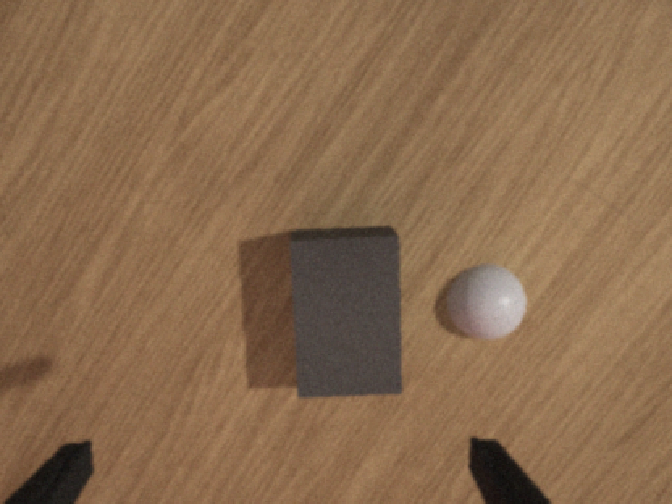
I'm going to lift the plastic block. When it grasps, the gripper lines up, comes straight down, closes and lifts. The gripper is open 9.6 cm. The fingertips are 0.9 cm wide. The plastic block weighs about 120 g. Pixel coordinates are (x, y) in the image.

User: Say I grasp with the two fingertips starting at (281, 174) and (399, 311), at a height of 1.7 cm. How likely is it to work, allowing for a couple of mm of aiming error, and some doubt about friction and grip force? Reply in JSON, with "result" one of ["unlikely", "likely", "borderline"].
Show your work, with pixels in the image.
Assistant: Way in: a finger hits the plastic block at (400, 322).
Answer: {"result": "unlikely"}
